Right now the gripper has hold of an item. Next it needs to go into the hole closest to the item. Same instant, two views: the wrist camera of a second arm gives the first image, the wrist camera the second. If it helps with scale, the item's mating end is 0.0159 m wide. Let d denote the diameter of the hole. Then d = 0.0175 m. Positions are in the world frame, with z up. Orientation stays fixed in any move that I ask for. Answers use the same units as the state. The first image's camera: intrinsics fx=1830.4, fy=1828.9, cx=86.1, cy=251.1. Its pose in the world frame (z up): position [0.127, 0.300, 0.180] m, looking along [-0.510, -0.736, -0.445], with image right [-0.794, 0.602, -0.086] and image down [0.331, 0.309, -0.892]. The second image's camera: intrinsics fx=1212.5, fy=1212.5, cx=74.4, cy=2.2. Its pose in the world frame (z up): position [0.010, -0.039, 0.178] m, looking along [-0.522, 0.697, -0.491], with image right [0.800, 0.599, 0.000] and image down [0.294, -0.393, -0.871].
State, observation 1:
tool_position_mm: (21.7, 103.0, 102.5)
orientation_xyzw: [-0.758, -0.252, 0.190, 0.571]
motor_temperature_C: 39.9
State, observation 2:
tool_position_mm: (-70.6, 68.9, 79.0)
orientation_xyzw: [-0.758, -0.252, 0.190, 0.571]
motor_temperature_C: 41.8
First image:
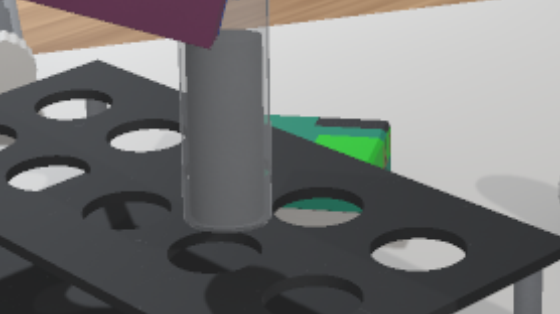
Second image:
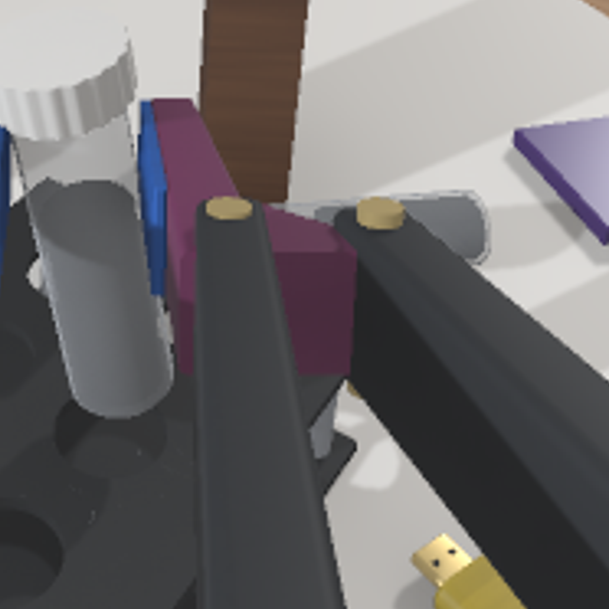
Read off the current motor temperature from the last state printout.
41.8 C
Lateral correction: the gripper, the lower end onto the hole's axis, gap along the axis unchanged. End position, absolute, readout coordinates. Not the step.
(-70.2, 65.1, 79.0)
